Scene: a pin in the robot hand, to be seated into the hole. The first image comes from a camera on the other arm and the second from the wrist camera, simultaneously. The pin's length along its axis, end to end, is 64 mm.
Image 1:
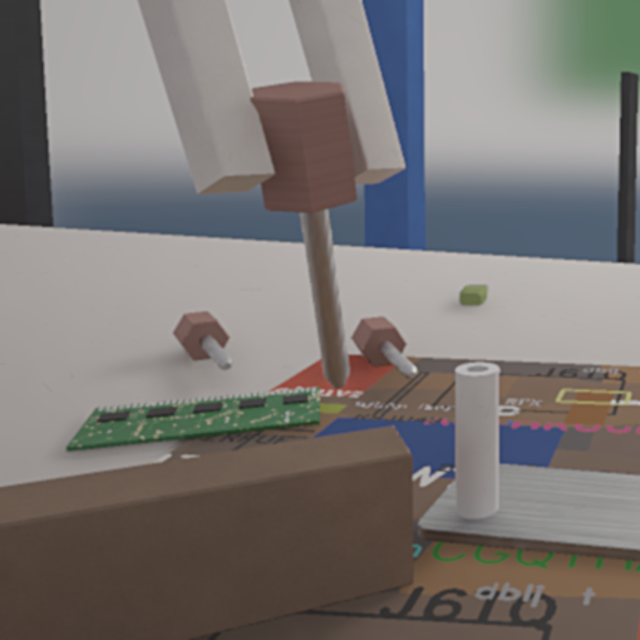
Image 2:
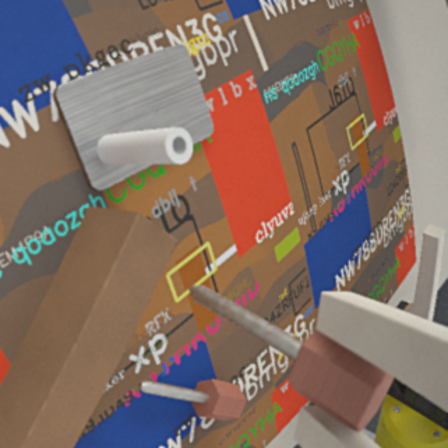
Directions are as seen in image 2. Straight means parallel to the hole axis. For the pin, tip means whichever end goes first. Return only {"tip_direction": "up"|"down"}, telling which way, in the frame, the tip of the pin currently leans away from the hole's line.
{"tip_direction": "up"}
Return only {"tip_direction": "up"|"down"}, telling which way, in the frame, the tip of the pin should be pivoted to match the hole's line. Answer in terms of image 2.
{"tip_direction": "down"}
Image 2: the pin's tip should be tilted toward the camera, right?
no
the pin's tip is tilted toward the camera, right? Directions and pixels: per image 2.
yes
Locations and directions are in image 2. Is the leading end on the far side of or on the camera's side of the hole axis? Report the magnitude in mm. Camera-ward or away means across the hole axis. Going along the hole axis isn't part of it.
Far side, 5 mm
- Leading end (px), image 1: (338, 386)
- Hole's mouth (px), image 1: (477, 368)
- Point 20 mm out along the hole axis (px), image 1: (477, 293)
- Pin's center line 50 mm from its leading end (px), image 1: (307, 162)
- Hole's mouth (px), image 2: (179, 145)
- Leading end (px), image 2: (191, 289)
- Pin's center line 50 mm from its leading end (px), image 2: (330, 371)
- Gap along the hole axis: 7 mm
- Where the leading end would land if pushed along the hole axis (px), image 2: (176, 284)
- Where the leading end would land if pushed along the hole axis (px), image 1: (339, 417)
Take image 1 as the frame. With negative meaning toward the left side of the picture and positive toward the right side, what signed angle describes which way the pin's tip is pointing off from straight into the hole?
+5°
